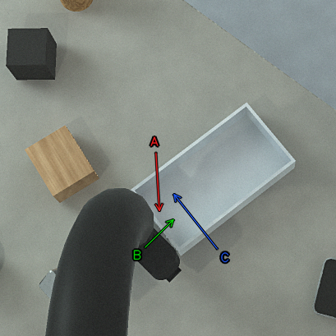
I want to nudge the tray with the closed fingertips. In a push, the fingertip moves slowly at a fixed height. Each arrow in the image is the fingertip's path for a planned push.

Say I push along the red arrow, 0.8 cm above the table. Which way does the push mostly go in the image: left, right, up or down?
down

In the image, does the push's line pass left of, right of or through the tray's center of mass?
Left of it

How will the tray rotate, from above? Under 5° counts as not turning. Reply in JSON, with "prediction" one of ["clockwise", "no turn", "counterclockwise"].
{"prediction": "counterclockwise"}
